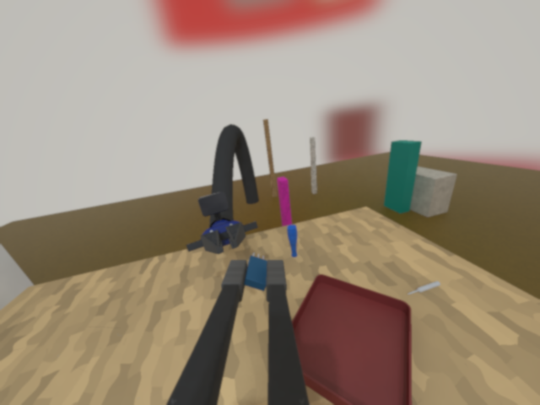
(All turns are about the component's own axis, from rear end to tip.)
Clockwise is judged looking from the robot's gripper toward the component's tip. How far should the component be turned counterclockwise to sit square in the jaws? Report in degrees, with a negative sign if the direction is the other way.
20
